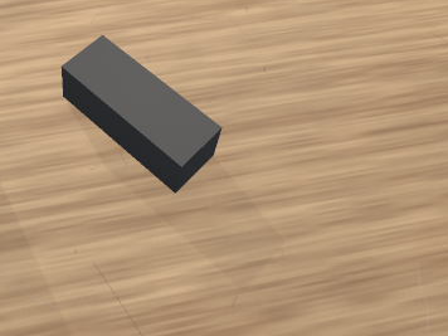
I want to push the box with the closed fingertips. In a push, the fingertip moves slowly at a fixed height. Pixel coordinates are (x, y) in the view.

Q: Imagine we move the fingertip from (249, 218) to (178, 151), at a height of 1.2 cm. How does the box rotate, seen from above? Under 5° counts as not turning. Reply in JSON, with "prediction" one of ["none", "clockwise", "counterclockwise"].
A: {"prediction": "none"}
